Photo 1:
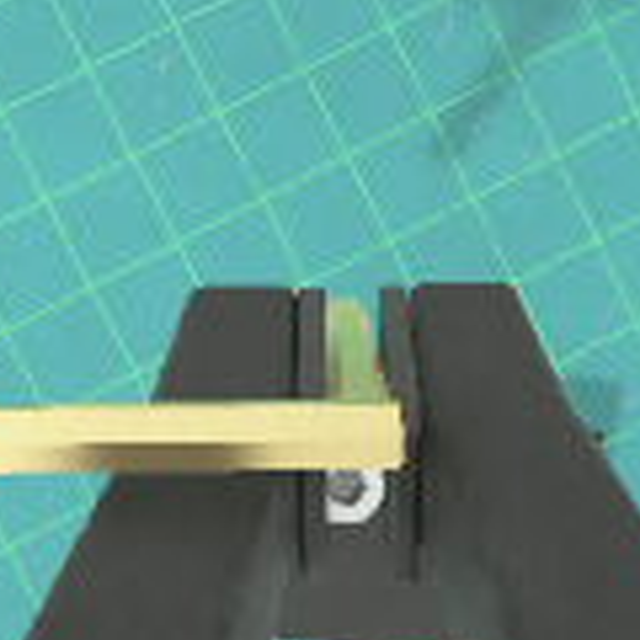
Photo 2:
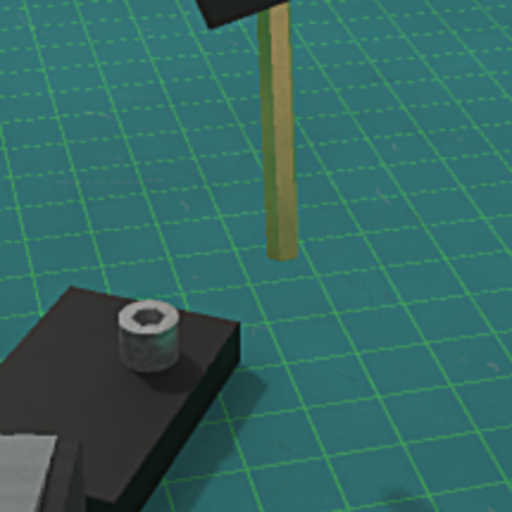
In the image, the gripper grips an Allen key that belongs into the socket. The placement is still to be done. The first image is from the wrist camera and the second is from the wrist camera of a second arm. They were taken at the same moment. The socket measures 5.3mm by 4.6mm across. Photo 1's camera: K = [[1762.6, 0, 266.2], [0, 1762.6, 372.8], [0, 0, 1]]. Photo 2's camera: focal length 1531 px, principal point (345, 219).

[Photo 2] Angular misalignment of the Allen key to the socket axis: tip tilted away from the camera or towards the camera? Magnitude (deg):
10° towards
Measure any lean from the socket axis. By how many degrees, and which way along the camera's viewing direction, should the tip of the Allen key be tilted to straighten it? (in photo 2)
10° away from the camera
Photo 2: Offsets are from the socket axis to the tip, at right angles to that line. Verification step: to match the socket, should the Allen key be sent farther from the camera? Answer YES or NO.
YES
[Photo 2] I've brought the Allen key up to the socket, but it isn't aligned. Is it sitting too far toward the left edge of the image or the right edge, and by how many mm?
The right edge, 20.1 mm
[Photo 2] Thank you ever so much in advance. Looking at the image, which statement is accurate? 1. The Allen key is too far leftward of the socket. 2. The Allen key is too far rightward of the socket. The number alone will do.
2
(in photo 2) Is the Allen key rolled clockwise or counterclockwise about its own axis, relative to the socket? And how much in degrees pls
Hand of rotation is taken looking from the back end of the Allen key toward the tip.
Hard to tell from this view: somewhere between 13° clockwise and 17° counterclockwise. I'd look again from closer, or from another side.
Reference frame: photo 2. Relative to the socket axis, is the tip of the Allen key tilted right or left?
Right
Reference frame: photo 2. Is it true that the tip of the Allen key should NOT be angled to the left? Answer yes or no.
no
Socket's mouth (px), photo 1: (346, 486)
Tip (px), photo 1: (345, 318)
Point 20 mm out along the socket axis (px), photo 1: (377, 508)
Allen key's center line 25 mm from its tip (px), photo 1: (349, 344)
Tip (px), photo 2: (283, 256)
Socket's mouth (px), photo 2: (148, 316)
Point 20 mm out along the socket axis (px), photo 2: (143, 202)
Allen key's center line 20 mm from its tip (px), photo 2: (278, 125)
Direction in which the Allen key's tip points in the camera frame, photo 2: [0.02, 0.93, 0.36]
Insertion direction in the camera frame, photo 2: [-0.03, 0.86, 0.51]
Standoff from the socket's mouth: 12.3 mm
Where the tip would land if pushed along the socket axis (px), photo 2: (282, 325)
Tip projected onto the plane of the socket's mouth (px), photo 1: (327, 315)
